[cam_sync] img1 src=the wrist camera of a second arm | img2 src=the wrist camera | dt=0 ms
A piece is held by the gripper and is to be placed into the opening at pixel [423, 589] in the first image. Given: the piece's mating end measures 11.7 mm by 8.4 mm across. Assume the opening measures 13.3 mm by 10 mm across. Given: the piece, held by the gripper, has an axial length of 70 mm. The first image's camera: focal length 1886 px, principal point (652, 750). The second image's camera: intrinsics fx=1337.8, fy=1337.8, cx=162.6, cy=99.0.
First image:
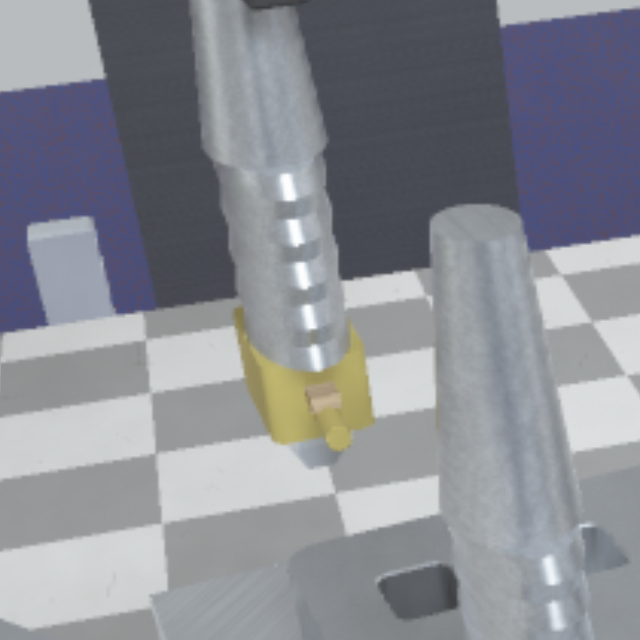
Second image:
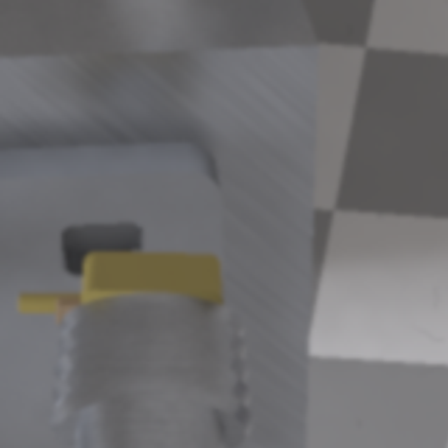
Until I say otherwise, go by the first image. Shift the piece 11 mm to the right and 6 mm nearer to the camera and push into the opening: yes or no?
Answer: No. Tilt the piece's tail end 2° further from the camera, pivoting on its tip. Then make that move, and push it straight in.
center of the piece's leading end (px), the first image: (318, 458)
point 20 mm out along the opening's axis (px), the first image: (402, 450)
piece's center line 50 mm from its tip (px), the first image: (251, 61)
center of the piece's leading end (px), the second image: (152, 260)
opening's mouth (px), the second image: (103, 250)
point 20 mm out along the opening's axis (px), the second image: (103, 318)
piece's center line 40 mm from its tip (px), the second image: (150, 429)
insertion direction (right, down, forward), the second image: [-0.04, -0.44, 0.90]
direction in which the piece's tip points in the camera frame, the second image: [0.00, -0.44, 0.90]
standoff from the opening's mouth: 18 mm
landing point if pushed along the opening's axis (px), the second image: (148, 202)
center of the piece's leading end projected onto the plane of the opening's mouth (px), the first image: (341, 580)

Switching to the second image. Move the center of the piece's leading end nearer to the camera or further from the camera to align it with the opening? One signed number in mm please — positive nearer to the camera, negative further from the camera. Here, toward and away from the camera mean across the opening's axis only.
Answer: -9

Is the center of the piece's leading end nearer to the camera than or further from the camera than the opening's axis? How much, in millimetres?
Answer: nearer, 9 mm

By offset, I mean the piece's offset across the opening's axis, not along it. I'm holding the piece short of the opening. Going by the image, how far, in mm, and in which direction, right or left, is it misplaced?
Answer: 8 mm, right

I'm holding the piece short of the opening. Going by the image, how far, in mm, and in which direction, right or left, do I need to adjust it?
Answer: 8 mm, left
